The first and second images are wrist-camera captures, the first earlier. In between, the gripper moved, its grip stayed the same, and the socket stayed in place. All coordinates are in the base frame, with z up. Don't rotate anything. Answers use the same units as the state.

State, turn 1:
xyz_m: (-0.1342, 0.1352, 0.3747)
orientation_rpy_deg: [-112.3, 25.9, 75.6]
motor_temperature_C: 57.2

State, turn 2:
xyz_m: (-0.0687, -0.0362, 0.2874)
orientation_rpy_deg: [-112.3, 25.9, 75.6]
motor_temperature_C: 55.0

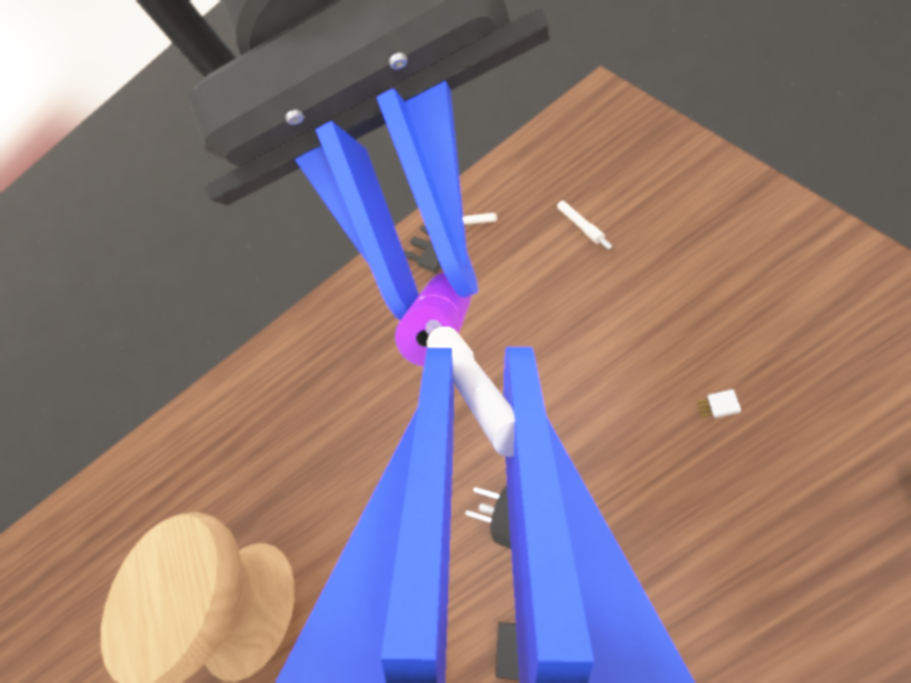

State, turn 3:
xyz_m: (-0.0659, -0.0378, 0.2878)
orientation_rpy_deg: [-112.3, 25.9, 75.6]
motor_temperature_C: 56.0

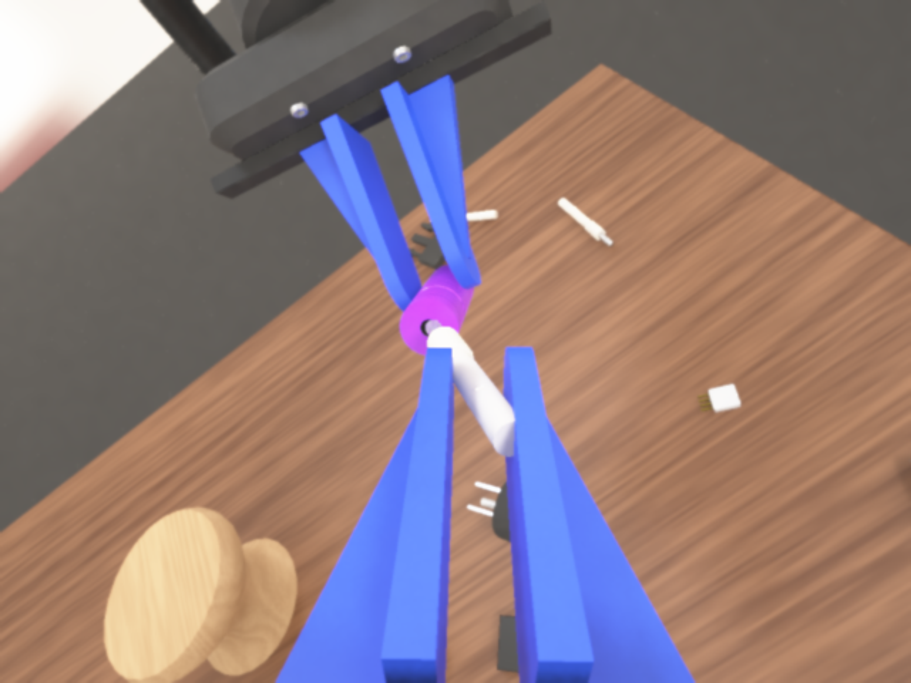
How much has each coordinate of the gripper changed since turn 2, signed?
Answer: (0.0028, -0.0016, 0.0004)
